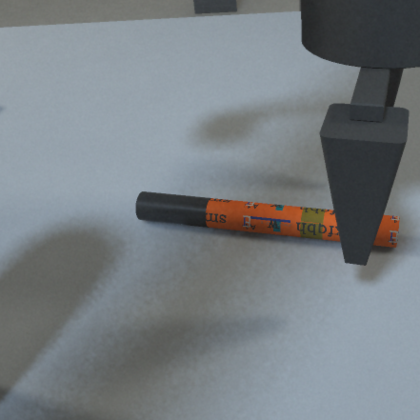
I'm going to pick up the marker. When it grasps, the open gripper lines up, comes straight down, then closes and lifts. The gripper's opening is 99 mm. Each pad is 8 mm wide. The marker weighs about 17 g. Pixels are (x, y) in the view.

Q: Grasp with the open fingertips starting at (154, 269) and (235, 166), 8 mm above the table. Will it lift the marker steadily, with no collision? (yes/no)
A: yes
